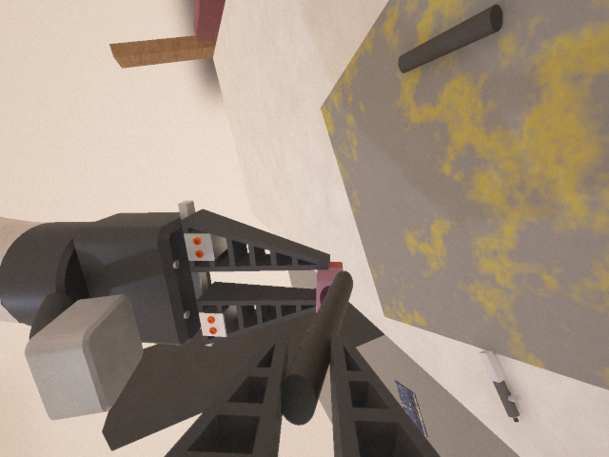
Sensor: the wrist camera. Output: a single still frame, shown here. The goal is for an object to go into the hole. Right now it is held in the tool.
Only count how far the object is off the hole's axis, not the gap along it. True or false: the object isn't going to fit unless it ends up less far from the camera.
False
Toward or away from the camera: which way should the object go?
Away from the camera
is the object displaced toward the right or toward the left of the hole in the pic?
toward the right
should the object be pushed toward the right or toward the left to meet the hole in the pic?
toward the left
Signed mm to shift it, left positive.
7.6 mm
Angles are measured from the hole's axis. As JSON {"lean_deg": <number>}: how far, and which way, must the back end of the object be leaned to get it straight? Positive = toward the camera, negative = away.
{"lean_deg": -9}
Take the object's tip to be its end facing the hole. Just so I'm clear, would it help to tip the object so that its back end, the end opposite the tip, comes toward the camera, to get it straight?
No
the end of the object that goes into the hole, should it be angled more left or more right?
left
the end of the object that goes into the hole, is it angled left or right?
right
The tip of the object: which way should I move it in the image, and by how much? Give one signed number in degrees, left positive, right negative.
10°
